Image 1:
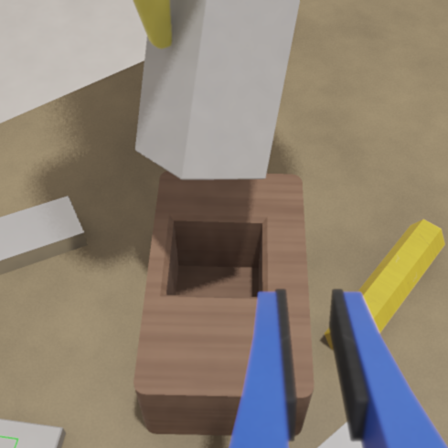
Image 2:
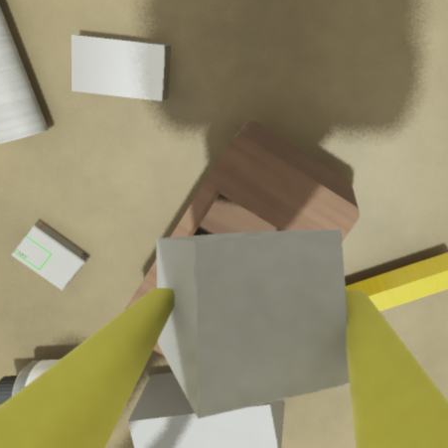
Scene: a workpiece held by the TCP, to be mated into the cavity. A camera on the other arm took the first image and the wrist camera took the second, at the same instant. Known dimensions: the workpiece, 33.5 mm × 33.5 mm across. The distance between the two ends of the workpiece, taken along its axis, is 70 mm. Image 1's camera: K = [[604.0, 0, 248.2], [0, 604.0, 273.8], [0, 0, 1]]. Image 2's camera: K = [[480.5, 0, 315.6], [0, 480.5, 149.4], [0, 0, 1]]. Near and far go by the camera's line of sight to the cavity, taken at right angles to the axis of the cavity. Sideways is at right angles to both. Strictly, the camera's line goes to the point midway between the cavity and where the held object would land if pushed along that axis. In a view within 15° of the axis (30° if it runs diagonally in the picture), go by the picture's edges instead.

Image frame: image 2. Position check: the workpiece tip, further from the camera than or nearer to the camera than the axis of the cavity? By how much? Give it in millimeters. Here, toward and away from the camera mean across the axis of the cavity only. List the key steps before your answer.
Image 2: tip at [208, 284], cavity at [234, 252]
Image 1: tip at [199, 164], cavity at [216, 254]
Let g be the gap along the axis, d the offset away from image 2's camera, and s the offset to the right in image 2
s ≈ -4.5 mm
In image 2 it looks 12.9 mm out along the axis: 0.44 g + 0.9 d + 0.02 s = 12.9
In image 1 it looks 31.5 mm out along the axis: 0.6 g - 0.79 d + 0.1 s = 31.5
Solving: g = 44.0 mm, d = -7.1 mm
Answer: 7.1 mm nearer
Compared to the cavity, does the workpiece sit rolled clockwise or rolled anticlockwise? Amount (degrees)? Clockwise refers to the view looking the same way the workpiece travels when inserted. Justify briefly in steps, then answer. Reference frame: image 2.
Across its tip, its midline runs from [206, 234] to [210, 335]
Matched to the cavity, that would run from [232, 240] to [182, 331]
So it's rolled about 32° anticlockwise
Answer: 32° anticlockwise
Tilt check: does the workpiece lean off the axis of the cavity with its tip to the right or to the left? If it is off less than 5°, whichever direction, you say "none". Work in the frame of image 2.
left
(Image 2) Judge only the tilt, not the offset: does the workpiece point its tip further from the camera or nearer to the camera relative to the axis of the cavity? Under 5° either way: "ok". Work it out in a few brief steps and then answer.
Tip at [208, 284]
50 mm back along its center line: [249, 303]
If it were straight, that would be at [163, 387]
The difference has a component of 87.3 px nearer to the camera
At about 3.64 px/mm, that's 87.3 / 3.64 = 24.0 mm
Its back end leans asin(24.0 / 50) = 29° that way, so its tip points further from the camera
Answer: further
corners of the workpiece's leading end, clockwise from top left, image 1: [135, 150], [214, 152], [265, 179], [181, 180]
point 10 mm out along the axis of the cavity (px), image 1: [216, 239]
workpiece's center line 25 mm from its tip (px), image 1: [210, 92]
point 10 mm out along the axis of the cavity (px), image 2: [230, 262]
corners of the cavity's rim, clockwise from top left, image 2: [219, 194], [294, 240], [248, 306], [174, 263]
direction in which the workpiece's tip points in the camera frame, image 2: [-0.41, 0.16, 0.90]
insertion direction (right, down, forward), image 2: [0.00, -0.22, 0.98]
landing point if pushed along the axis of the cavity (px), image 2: [230, 234]
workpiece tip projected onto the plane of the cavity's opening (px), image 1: [203, 242]
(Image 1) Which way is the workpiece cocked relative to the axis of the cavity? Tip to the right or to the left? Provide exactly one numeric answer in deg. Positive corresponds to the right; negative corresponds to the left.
-10
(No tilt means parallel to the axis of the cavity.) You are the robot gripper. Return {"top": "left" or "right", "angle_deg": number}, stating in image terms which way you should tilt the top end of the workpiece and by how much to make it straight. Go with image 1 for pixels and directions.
{"top": "left", "angle_deg": 10}
